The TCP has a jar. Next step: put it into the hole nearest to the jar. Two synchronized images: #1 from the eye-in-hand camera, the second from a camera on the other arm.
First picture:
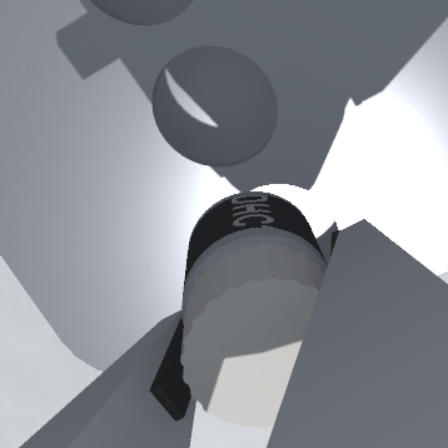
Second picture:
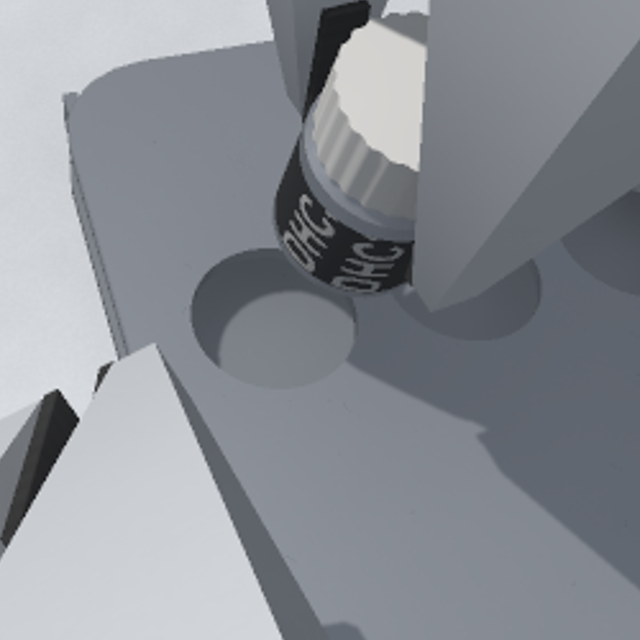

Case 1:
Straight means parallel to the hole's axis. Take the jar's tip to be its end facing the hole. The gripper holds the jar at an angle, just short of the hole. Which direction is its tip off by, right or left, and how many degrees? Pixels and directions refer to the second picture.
Left, 7 degrees
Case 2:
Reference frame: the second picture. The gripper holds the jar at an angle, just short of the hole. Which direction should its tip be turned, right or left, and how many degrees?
Right, 7 degrees
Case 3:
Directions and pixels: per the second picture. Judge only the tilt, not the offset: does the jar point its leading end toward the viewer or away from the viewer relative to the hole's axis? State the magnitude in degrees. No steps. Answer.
away, 11 degrees
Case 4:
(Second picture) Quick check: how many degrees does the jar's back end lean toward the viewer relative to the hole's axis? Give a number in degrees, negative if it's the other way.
11
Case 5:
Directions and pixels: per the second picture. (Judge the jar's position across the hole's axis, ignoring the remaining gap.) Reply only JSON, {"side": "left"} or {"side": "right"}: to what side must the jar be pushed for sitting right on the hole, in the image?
{"side": "left"}
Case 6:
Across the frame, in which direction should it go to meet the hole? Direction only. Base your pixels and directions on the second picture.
left
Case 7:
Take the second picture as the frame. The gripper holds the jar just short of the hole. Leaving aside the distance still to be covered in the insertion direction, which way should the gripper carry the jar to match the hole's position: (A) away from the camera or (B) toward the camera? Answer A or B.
B
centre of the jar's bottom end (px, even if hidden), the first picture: (252, 246)
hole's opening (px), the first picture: (281, 237)
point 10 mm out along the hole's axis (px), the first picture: (276, 258)
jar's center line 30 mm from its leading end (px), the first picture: (263, 322)
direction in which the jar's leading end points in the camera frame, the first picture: [-0.21, -0.25, 0.95]
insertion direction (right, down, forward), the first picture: [0.00, -0.35, 0.94]
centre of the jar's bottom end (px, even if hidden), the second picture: (349, 227)
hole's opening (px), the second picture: (274, 314)
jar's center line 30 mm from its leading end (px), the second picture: (406, 127)
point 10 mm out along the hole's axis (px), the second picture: (280, 280)
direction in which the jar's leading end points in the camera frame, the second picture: [-0.15, 0.47, 0.87]
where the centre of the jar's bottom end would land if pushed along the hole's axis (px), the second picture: (329, 304)
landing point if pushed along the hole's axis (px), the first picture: (265, 202)
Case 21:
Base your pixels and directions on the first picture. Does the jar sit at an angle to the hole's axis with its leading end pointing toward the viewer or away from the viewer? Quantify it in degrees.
away, 9 degrees
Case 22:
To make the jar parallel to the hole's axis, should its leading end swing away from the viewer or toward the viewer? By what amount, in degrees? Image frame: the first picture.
toward, 9 degrees
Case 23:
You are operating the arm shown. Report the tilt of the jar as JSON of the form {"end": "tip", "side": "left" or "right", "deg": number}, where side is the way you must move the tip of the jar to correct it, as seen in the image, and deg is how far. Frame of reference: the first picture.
{"end": "tip", "side": "right", "deg": 10}
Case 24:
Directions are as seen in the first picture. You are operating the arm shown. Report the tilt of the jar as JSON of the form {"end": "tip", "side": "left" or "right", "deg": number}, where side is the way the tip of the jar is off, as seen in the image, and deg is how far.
{"end": "tip", "side": "left", "deg": 10}
